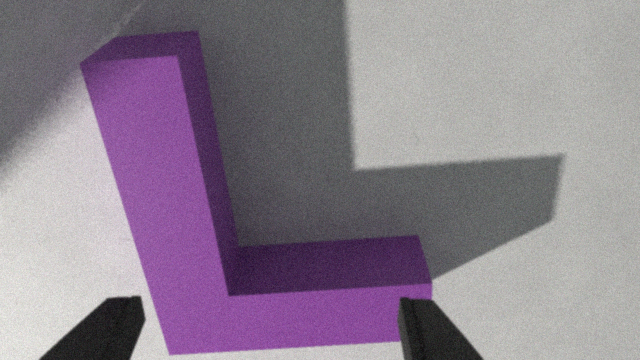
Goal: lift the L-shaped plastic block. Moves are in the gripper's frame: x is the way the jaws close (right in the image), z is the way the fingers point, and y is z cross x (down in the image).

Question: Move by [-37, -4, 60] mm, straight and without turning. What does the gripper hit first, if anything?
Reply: Nothing

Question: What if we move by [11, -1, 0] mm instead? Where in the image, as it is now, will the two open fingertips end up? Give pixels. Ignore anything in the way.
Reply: [188, 304] and [442, 305]

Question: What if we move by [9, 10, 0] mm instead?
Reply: [186, 338] and [430, 339]
